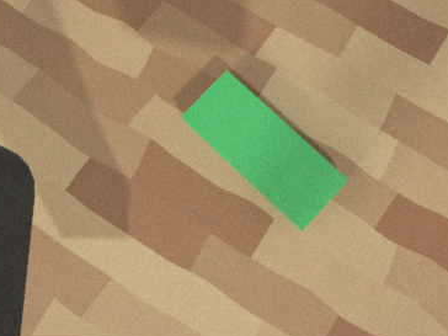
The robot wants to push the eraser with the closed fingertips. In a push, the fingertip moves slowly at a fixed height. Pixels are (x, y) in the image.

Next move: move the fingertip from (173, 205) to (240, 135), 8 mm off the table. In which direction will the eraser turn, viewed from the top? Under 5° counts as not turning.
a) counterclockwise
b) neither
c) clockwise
c
